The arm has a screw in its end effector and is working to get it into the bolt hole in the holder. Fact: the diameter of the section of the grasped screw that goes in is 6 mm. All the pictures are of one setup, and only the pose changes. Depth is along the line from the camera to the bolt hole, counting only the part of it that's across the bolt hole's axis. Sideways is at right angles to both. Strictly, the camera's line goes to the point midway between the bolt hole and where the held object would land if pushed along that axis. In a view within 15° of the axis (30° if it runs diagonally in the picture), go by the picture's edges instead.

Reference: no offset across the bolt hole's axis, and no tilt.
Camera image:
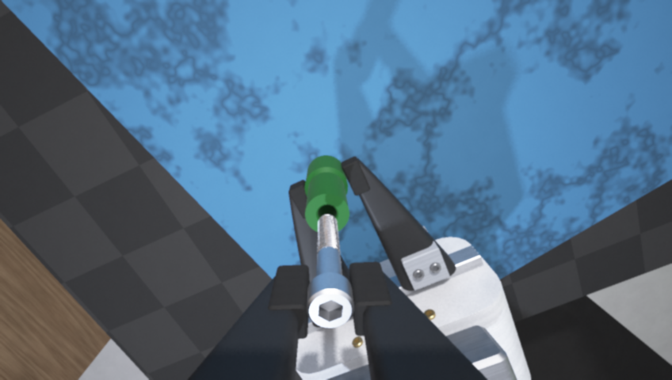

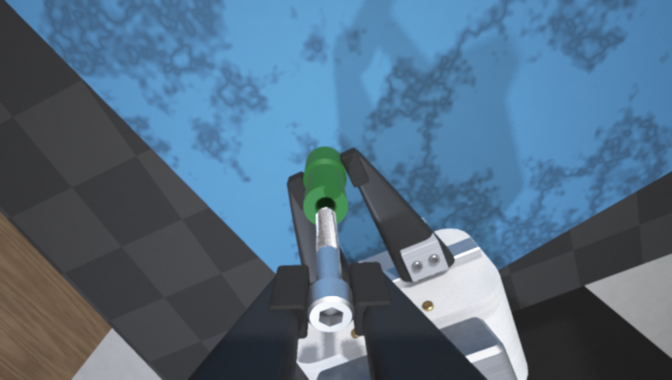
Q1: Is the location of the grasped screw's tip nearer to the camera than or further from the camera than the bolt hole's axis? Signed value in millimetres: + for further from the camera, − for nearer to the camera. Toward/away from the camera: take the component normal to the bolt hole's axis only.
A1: 0.0
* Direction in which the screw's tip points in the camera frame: [-0.05, -0.43, 0.90]

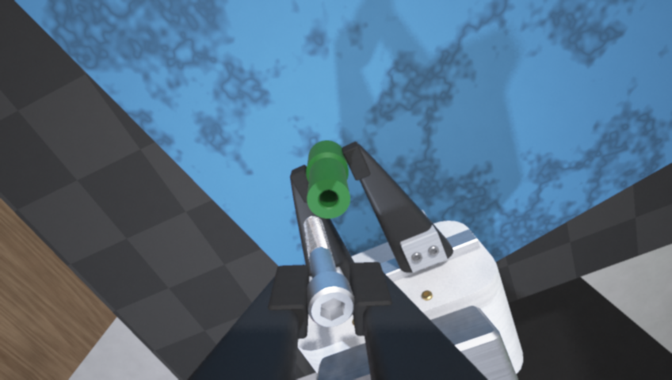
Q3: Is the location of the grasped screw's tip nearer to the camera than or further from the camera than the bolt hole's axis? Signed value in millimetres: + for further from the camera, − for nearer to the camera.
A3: 3.8
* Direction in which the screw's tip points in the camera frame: [-0.16, -0.32, 0.93]

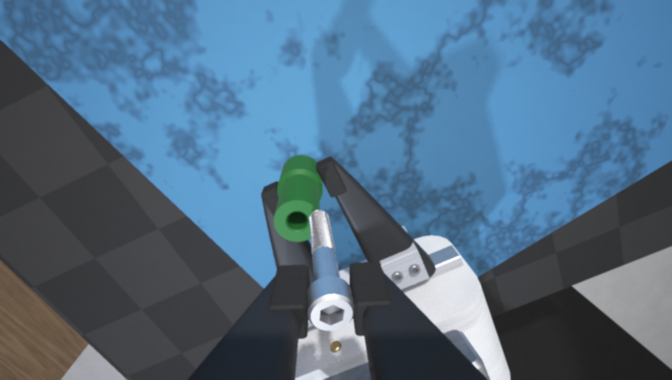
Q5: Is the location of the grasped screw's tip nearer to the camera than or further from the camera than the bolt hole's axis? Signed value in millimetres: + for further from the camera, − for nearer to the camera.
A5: -1.9
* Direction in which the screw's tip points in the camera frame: [-0.11, -0.40, 0.91]

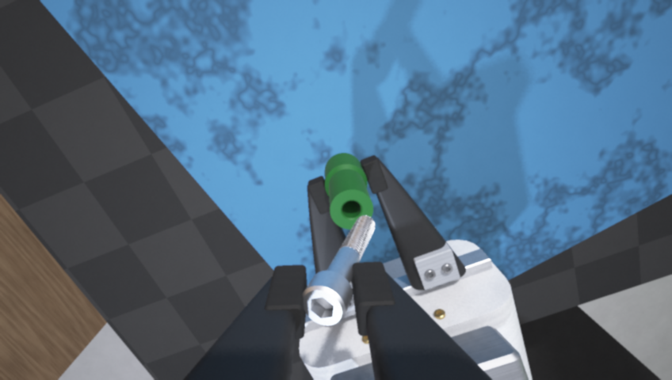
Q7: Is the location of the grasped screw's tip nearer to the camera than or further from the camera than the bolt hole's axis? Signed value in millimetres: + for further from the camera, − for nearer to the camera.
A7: 1.3
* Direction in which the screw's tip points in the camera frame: [0.31, -0.32, 0.89]

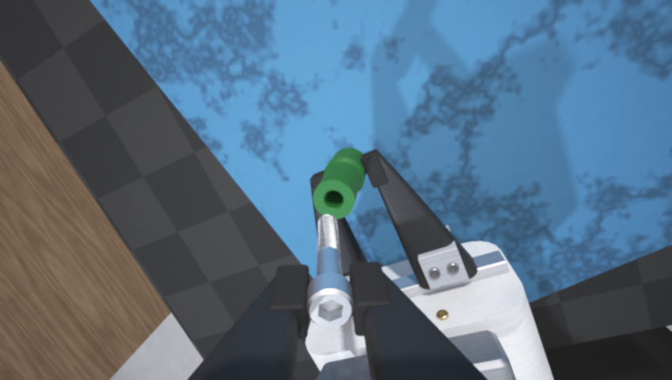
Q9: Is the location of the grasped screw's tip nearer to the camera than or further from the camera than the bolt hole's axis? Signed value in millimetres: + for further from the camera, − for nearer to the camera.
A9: 2.4
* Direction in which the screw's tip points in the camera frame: [-0.04, -0.34, 0.94]

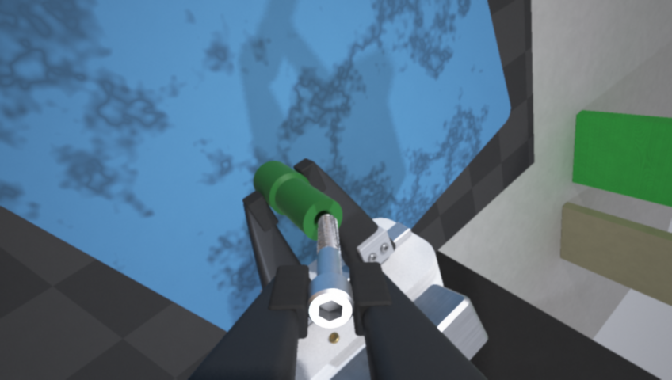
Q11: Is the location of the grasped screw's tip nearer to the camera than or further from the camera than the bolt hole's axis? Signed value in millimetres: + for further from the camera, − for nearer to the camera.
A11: -1.5
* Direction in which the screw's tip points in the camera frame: [-0.04, -0.34, 0.94]

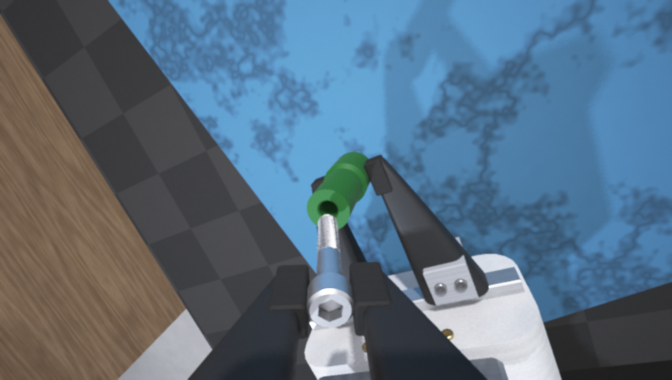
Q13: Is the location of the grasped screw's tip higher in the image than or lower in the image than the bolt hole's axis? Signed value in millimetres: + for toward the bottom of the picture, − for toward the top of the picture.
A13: 1.7
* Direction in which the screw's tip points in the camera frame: [-0.04, -0.34, 0.94]
